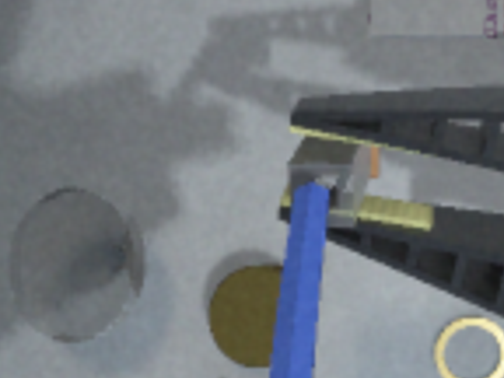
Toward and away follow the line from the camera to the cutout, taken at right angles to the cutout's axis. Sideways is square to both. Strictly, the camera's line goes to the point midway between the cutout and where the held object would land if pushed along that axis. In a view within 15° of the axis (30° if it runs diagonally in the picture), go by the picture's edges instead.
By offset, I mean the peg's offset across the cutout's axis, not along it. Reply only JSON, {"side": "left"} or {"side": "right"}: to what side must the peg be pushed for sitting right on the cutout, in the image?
{"side": "right"}
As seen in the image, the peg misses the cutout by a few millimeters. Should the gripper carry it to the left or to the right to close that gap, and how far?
To the right, 1.5 mm
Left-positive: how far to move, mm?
-1.5 mm
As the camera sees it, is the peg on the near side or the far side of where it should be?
the near side
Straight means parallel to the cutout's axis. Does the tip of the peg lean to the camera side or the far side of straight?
It leans to the camera side, by 13.5°.
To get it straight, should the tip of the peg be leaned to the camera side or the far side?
Lean it 13.5° to the far side.
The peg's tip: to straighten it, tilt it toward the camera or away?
Away, by 13.5°.
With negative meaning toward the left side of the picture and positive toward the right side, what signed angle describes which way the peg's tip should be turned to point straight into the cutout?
+11.0°
